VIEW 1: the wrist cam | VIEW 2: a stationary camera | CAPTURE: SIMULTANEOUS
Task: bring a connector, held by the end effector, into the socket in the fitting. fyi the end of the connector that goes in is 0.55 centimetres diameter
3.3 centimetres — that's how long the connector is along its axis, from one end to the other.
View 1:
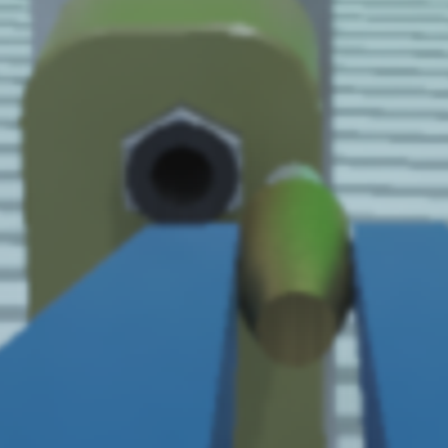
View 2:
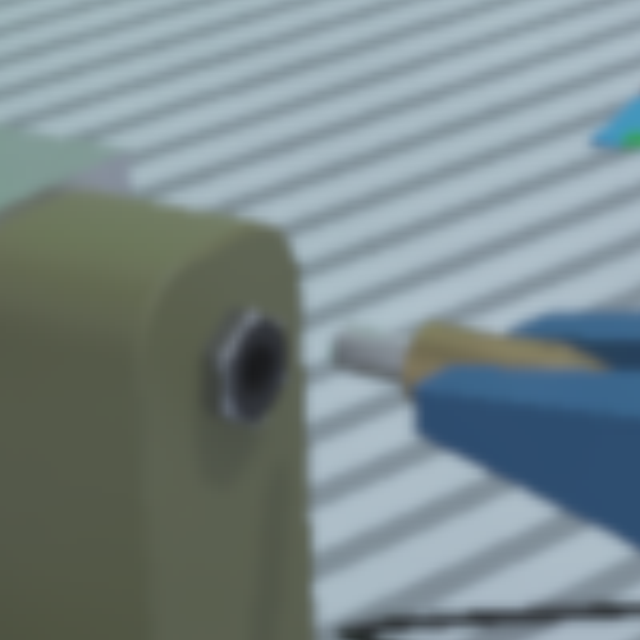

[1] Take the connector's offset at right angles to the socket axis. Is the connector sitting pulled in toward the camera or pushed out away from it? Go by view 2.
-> Pushed out away from the camera, 10.0 mm.

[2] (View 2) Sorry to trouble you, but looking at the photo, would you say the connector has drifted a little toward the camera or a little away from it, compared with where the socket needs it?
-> away

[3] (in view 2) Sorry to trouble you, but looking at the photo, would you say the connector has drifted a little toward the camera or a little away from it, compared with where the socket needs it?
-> away

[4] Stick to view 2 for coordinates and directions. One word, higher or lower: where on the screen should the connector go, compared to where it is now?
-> lower

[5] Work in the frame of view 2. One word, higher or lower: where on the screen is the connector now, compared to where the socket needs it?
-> higher
